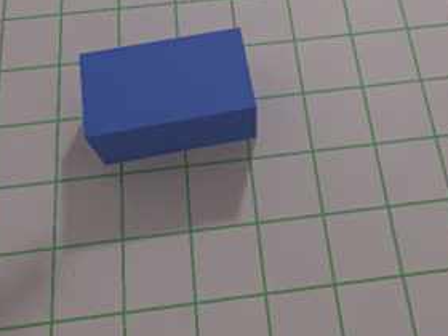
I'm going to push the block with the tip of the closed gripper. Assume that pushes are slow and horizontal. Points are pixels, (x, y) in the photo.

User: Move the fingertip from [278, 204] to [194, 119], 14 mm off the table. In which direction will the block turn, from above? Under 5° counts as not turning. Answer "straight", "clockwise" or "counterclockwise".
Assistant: counterclockwise
